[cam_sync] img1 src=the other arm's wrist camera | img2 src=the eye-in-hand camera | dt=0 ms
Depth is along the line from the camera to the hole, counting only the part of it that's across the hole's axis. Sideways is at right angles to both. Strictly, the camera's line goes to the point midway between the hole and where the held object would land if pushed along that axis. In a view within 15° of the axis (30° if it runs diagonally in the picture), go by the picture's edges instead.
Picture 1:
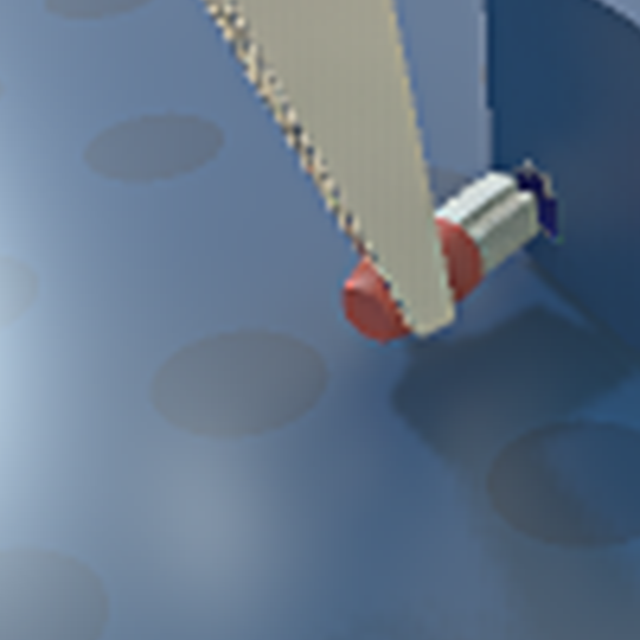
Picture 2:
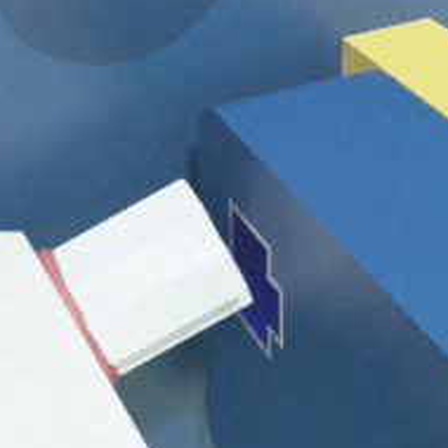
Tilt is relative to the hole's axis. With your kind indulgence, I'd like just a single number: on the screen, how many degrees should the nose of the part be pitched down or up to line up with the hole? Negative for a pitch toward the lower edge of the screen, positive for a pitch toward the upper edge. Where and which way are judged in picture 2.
-13°
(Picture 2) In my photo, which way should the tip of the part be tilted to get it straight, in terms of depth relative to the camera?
Away from the camera
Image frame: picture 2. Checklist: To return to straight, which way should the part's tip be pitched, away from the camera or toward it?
The tip should be pitched 18° away from the camera.
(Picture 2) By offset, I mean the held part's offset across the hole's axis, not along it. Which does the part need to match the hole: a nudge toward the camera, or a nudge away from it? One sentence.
It needs a nudge away from the camera.
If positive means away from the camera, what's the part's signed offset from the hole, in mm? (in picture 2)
-1.6 mm
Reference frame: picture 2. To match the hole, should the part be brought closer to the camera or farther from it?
Farther
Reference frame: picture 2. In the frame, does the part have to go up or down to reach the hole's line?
It has to go down in the frame.
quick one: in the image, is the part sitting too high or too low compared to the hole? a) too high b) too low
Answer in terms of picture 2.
a
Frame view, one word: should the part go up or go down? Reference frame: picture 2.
down
